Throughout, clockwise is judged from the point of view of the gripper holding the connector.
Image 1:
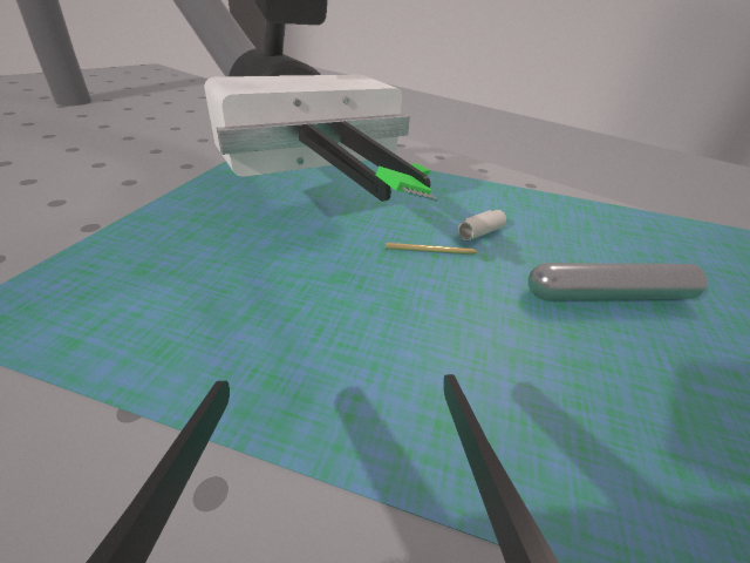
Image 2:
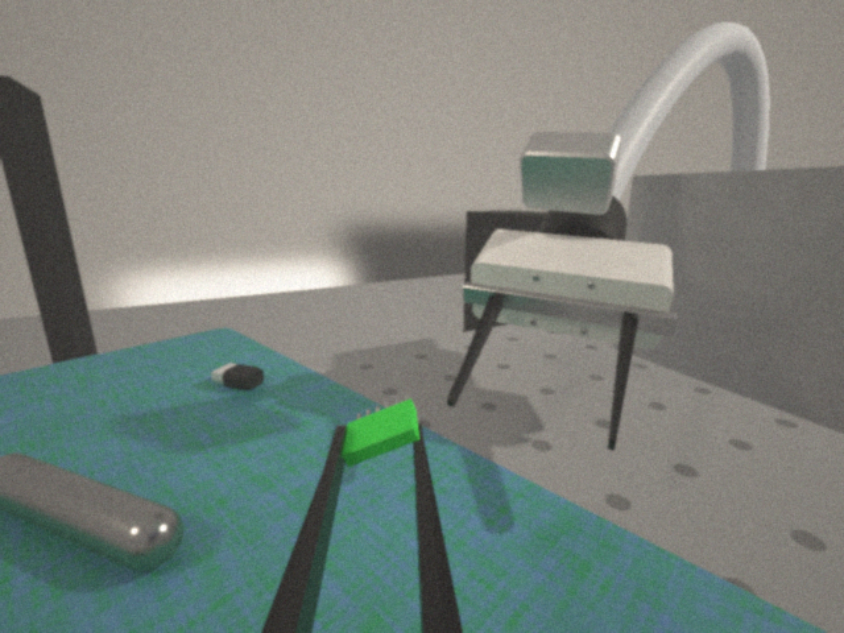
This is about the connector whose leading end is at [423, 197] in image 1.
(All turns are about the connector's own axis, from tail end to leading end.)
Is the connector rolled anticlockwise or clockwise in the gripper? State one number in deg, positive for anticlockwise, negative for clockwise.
+21
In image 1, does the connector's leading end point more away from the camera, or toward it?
toward
